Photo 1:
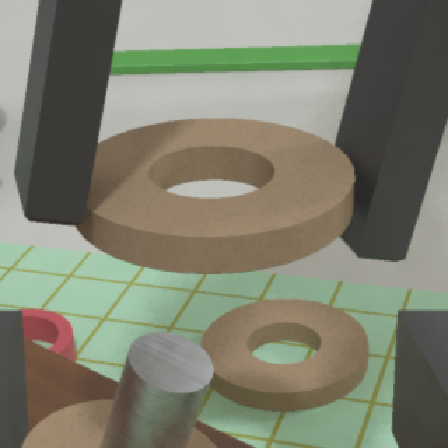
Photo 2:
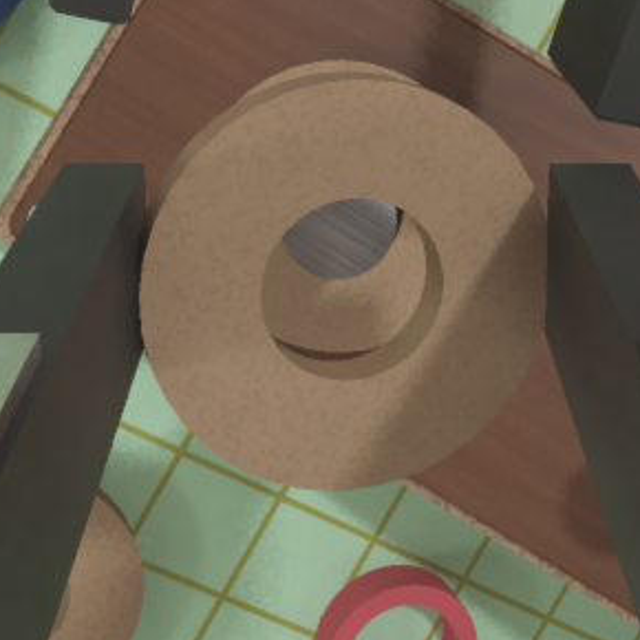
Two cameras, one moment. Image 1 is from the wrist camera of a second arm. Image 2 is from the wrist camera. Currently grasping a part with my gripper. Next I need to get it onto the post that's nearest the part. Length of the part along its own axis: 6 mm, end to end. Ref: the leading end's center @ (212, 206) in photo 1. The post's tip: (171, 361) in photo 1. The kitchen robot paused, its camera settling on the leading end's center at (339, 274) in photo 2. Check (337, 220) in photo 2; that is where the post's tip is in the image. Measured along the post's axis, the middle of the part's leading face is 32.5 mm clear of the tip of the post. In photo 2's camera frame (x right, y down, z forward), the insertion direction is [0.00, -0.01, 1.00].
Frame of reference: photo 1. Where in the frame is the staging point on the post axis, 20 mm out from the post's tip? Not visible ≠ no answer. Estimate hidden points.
(199, 278)
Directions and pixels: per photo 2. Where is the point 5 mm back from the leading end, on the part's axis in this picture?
(350, 286)
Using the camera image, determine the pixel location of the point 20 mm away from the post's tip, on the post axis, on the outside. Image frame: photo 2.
(336, 231)
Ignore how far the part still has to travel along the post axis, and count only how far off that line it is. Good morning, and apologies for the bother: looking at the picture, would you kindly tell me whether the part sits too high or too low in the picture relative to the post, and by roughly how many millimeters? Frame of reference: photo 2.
Too low, by 4.0 mm
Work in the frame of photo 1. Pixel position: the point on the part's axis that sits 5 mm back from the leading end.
(211, 178)
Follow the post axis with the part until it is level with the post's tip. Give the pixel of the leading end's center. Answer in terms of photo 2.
(340, 249)
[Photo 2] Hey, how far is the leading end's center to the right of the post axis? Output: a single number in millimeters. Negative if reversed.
0.4
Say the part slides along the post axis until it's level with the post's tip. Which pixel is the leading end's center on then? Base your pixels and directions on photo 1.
(166, 346)
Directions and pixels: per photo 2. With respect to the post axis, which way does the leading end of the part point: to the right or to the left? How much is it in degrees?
Left, 14 degrees
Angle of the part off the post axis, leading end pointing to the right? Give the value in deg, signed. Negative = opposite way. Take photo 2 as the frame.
-14
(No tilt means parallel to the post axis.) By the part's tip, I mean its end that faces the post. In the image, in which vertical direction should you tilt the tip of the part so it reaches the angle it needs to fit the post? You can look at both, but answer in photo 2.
Down
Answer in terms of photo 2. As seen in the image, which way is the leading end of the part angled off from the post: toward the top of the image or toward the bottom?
top
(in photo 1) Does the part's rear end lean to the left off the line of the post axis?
Yes
